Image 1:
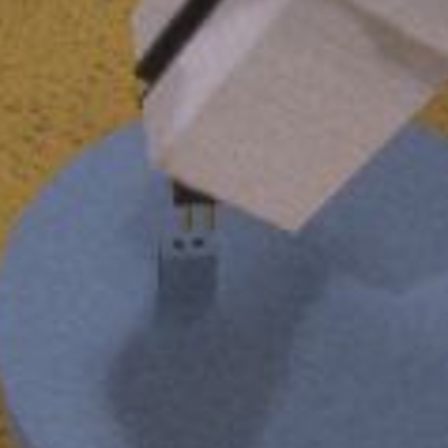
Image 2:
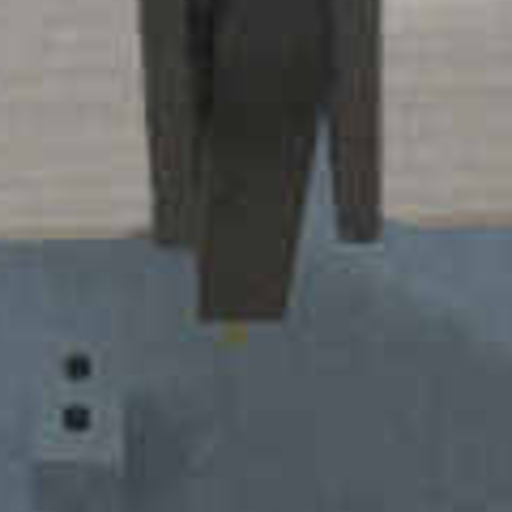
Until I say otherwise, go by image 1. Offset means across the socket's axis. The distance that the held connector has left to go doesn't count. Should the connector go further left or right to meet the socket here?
left
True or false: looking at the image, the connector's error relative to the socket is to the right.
True
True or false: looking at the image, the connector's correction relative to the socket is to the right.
False
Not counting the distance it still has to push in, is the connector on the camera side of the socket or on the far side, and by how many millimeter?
On the camera side, 8.8 mm.
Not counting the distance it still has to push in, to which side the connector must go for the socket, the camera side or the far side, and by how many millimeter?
To the far side, 8.8 mm.
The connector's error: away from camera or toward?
Toward the camera.
